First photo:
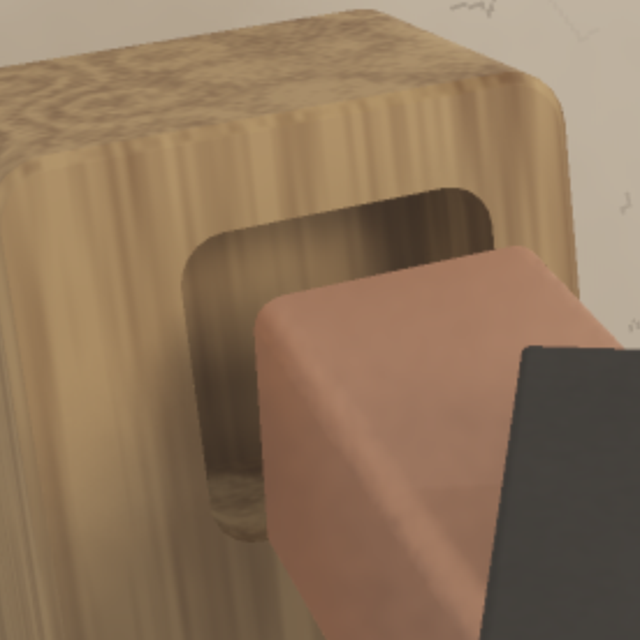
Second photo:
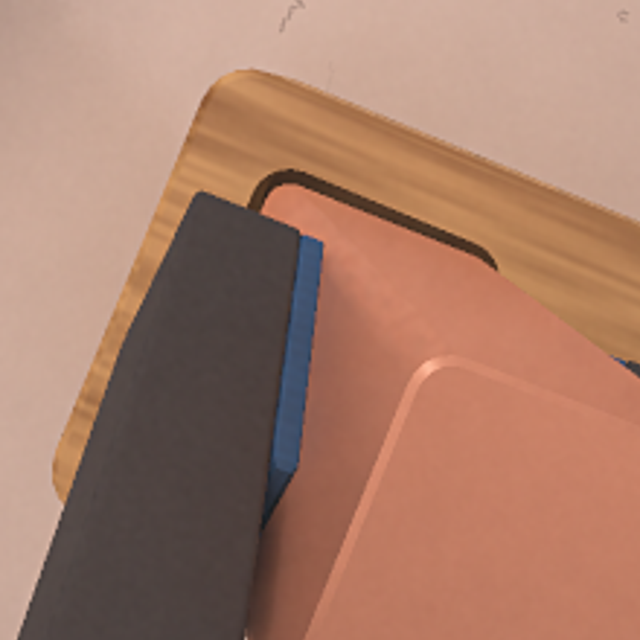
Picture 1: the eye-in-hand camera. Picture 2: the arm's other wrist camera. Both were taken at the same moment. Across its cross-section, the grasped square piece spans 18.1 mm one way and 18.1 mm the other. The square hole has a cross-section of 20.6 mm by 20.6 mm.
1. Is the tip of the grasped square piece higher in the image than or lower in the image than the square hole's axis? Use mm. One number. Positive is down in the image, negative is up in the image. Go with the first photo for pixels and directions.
0.2
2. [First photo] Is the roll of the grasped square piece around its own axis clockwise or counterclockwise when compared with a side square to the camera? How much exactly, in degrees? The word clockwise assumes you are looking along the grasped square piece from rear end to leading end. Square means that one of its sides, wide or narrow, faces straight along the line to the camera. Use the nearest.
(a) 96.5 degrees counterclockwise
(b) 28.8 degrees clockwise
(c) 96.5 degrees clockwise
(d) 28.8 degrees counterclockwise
b
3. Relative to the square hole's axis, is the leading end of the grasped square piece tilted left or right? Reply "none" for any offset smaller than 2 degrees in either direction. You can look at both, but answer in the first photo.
none
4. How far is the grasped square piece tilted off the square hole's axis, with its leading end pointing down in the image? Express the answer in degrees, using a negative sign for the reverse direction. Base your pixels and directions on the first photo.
-11.7
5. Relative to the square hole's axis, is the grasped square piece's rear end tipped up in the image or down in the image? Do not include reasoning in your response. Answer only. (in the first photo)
down
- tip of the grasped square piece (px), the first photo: [401, 397]
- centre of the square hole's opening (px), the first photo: [353, 364]
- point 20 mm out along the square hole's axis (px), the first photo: [474, 469]
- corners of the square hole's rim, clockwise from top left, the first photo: [174, 242], [488, 178], [515, 474], [216, 553]
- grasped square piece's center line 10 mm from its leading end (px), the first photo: [465, 482]
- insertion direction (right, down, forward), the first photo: [-0.43, -0.21, 0.88]
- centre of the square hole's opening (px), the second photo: [338, 331]
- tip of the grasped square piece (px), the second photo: [340, 334]
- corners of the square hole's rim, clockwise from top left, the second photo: [267, 156], [512, 258], [411, 509], [165, 404]
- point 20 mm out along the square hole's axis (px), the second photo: [323, 366]
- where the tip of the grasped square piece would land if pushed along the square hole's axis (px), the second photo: [345, 324]
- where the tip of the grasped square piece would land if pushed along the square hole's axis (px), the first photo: [364, 365]
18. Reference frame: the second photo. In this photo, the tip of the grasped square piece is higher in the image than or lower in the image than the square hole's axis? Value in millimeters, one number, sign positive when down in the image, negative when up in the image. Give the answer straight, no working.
-0.5
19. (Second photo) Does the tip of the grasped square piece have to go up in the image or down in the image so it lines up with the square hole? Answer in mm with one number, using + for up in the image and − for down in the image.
-0.5
